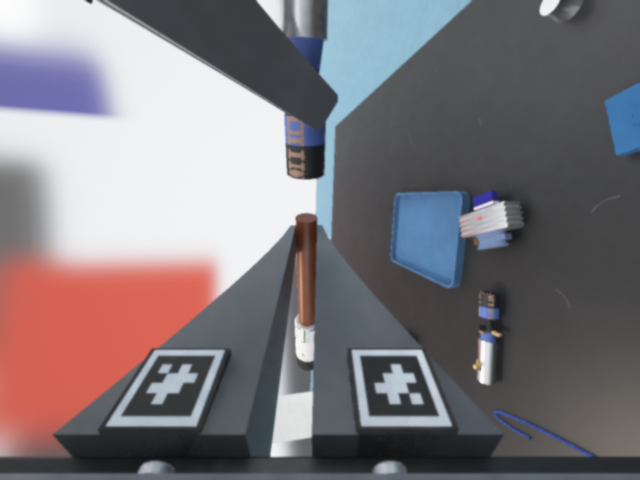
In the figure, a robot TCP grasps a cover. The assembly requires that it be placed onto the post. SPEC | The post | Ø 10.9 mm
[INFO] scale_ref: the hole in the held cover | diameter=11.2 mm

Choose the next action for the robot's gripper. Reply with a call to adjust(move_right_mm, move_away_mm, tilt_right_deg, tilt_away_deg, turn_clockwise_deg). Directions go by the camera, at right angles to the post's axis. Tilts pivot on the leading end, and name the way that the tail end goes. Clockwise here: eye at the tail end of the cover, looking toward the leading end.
adjust(0.1, 0.0, 0, 0, 0)
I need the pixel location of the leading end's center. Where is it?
[305, 174]
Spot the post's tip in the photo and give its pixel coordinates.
[306, 217]
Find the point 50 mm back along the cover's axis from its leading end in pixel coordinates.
[304, 33]
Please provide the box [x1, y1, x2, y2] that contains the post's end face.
[295, 212, 317, 222]
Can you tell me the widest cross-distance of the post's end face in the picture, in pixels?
22 px
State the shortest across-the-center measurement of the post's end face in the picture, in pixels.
10 px
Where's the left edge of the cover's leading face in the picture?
[286, 174]
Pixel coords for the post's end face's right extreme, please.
[317, 217]
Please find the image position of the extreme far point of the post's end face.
[306, 212]
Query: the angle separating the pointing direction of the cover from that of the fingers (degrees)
56 degrees
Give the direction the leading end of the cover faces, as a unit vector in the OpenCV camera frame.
[-0.02, 0.86, 0.51]
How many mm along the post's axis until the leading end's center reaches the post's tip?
21.4 mm
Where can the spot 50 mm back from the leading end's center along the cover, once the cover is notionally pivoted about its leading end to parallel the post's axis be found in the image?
[303, 33]
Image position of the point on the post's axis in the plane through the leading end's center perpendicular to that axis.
[305, 174]
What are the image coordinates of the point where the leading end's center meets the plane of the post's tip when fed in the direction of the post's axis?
[306, 217]
